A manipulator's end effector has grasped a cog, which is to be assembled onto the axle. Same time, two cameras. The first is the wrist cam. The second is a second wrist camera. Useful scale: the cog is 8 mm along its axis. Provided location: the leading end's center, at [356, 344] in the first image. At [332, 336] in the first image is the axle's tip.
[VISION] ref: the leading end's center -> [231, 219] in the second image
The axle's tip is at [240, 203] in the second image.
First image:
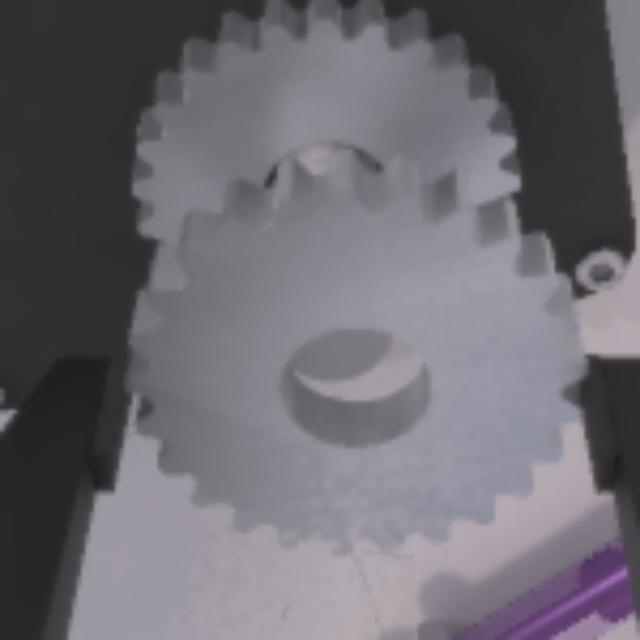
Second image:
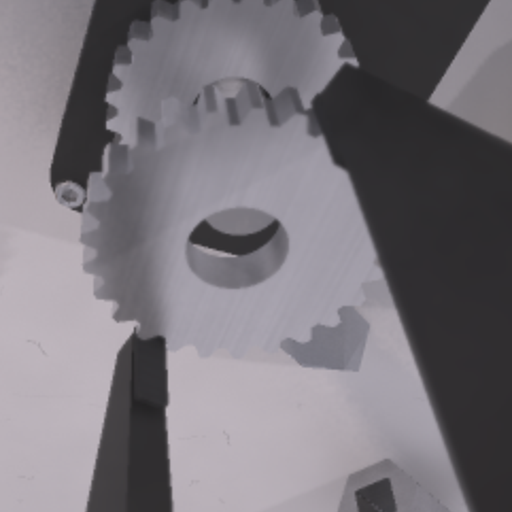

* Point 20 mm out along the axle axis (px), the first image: [337, 461]
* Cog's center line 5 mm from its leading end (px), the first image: [356, 372]
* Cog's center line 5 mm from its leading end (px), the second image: [235, 238]
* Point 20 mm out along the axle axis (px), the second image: [249, 287]
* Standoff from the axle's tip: 1 mm
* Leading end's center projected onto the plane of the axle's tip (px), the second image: [231, 213]
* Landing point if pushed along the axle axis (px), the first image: [355, 336]

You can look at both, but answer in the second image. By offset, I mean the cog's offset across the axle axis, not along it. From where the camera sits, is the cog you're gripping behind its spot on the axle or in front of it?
Behind

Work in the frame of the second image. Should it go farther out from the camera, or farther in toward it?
Farther in toward the camera, 2 mm.

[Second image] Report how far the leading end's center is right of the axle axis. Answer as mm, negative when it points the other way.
-2

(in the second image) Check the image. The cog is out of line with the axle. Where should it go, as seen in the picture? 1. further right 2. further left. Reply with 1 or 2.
1

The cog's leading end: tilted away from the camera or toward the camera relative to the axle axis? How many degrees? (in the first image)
Away, 2°

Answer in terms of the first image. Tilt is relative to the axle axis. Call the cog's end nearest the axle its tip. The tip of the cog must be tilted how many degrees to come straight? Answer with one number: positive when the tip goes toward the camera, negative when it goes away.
+2°
